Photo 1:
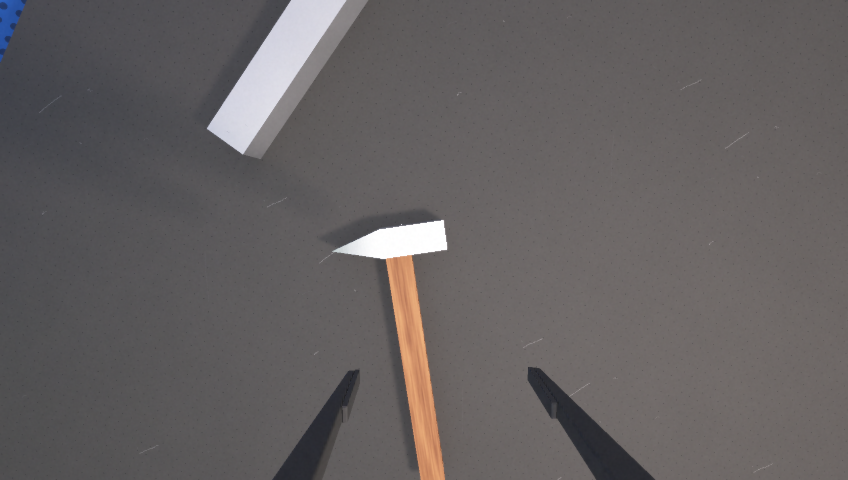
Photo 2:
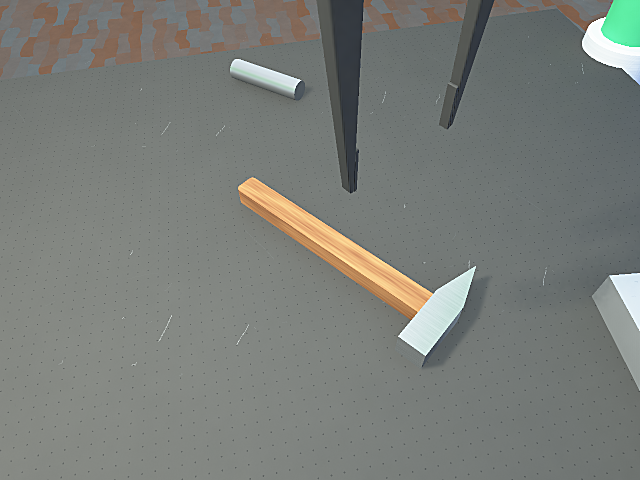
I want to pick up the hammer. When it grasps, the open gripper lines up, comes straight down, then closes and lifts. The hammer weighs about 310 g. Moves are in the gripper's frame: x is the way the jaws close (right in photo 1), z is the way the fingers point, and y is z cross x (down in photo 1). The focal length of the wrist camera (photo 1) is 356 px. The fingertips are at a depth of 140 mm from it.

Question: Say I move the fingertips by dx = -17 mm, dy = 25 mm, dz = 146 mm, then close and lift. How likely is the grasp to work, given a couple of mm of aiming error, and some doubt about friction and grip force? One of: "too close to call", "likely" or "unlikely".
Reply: too close to call
